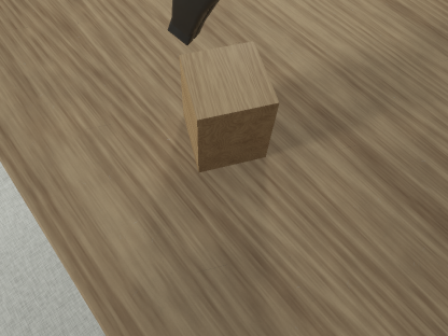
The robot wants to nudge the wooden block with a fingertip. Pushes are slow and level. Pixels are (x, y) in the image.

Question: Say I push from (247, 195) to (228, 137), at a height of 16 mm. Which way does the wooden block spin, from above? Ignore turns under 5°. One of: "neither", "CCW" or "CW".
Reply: neither
